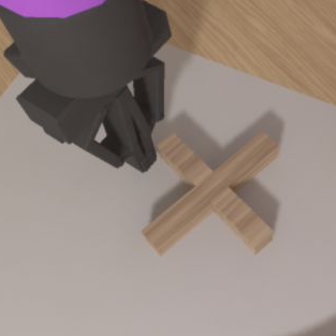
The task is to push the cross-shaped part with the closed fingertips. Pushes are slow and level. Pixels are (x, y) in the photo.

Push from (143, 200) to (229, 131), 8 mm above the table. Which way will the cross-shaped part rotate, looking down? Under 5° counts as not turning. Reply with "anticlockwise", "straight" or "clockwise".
clockwise
